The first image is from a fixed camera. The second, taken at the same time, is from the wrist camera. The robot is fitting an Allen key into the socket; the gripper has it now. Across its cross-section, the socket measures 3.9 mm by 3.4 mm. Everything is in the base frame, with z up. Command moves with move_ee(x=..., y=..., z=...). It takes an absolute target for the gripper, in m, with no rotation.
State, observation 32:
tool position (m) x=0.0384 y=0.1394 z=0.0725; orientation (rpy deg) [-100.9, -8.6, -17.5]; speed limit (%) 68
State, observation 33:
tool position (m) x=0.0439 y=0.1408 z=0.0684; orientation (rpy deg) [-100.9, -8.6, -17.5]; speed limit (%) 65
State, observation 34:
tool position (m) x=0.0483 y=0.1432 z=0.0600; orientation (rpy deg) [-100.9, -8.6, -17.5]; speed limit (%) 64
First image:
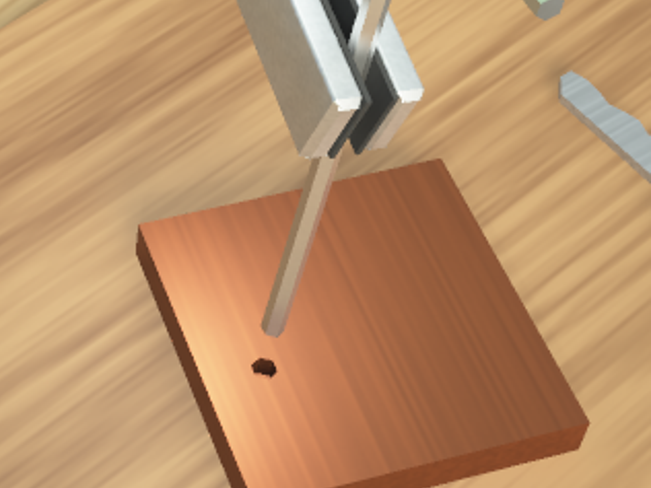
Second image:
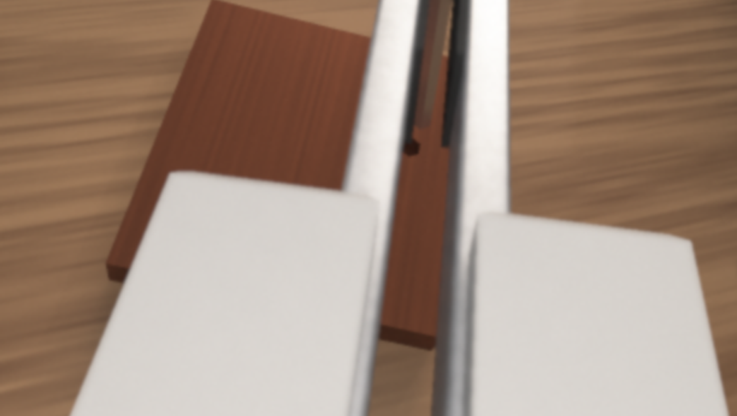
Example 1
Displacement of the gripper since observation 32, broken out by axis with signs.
x=0.0099 y=0.0038 z=-0.0125
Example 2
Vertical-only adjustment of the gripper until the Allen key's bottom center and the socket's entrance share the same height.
move_ee(x=0.0483, y=0.1432, z=0.0505)
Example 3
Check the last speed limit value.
64%
